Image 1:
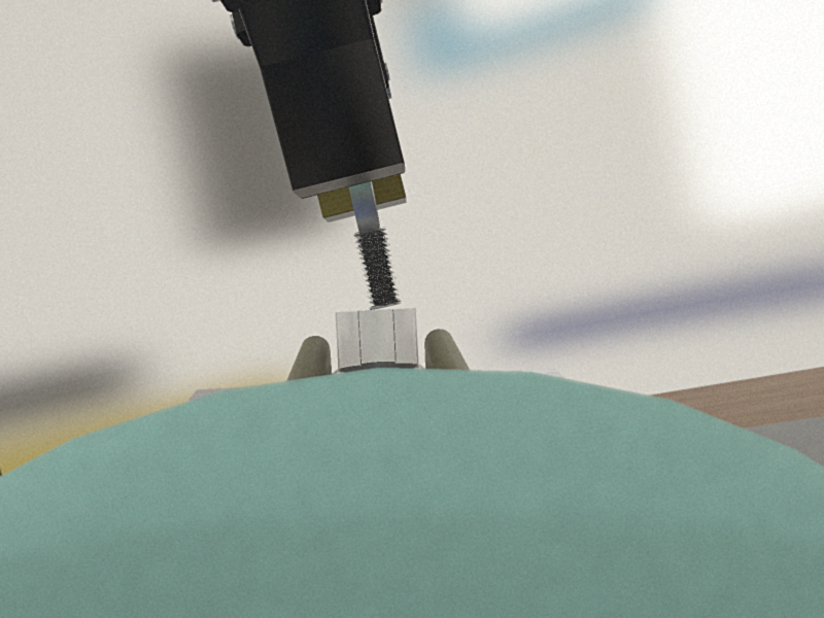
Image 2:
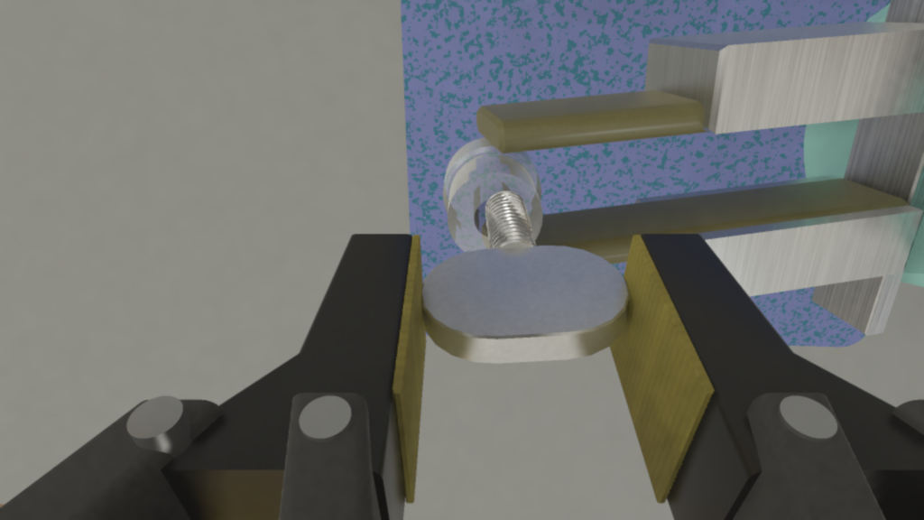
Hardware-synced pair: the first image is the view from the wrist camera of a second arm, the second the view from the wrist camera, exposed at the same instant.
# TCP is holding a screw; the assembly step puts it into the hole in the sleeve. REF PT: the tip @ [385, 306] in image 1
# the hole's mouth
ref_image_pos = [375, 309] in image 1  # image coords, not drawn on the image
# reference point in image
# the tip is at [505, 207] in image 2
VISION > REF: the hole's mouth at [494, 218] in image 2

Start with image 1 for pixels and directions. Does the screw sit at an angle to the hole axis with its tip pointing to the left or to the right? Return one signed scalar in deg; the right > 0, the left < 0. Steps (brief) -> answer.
Tip at [385, 306]
20 mm back along its center line: [367, 220]
If it were straight, that would be at [381, 219]
The difference has a component of 13.6 px to the left
At about 4.37 px/mm, that's 13.6 / 4.37 = 3.1 mm
Its back end leans asin(3.1 / 20) = 9° that way, so its tip points to the right
=> 9

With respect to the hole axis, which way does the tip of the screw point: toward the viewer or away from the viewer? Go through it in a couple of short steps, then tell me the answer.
If it were straight, the screw would be seen about 90° from end-on
It's seen about 88° from end-on
Its back end leans 90 - 88 = 2° toward the viewer, so its tip points away from the viewer
=> Away

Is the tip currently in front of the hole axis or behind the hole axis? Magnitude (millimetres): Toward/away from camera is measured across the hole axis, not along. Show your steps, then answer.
Image 1: tip at [385, 306], hole at [375, 309]
Image 2: tip at [505, 207], hole at [494, 218]
Let g be the gap along the axis, d the offset away from image 1's camera, and s the offset to the right in image 1
s ≈ 2.4 mm
In image 1 it looks 0.7 mm out along the axis: 1.0 g + 0.01 d = 0.7
In image 2 it looks 2.2 mm across the axis (right is positive): -1.0 d + 0.08 s = 2.2
Solving: g = 0.7 mm, d = -2.0 mm
=> 2.0 mm in front
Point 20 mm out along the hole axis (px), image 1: [371, 224]
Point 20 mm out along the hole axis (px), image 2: [500, 263]
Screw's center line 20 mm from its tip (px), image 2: [516, 267]
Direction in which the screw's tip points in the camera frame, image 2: [-0.03, -0.57, 0.82]
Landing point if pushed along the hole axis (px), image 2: [504, 206]
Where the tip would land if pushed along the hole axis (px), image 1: [386, 309]

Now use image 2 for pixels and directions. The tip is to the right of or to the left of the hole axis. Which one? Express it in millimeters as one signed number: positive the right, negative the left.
2.2
